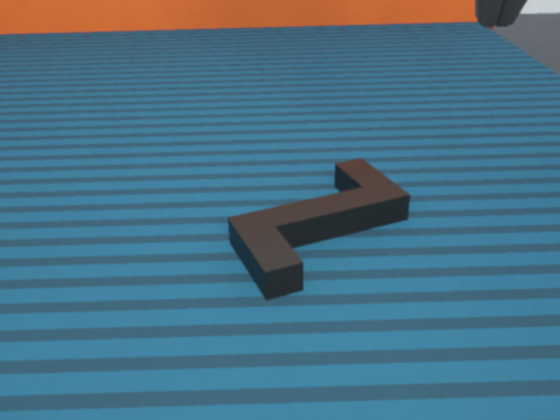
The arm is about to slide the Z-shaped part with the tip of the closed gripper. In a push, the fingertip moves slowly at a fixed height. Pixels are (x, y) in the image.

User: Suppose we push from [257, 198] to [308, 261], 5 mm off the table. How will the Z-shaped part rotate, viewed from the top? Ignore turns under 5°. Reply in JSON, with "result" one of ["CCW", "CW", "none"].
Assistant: {"result": "CCW"}
